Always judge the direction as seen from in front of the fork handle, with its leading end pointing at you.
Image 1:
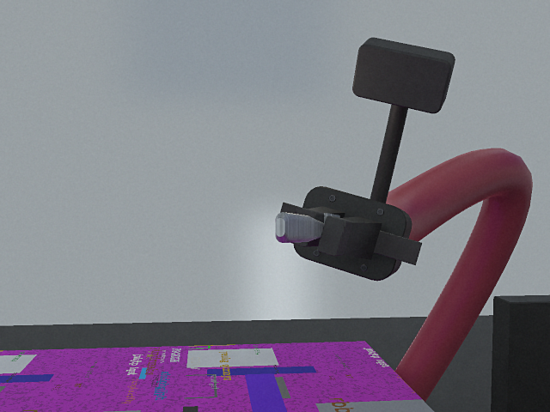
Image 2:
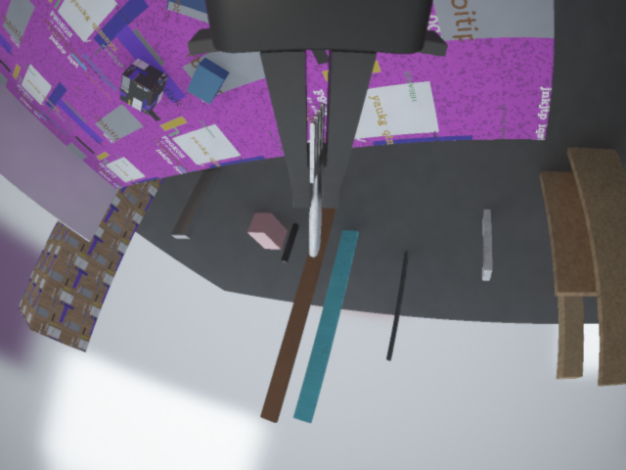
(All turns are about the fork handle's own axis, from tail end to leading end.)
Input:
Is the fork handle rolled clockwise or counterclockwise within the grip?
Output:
counterclockwise
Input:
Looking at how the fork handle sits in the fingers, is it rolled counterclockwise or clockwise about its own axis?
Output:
counterclockwise
